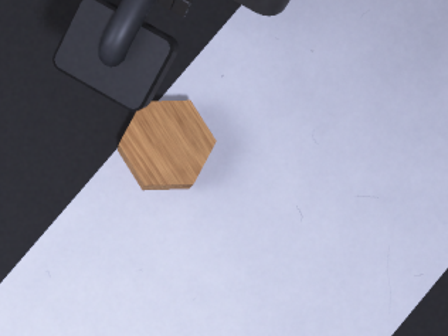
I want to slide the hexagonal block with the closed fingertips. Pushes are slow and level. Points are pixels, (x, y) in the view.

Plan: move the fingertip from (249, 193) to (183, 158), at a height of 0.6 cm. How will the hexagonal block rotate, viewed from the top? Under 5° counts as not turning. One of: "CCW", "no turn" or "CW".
no turn
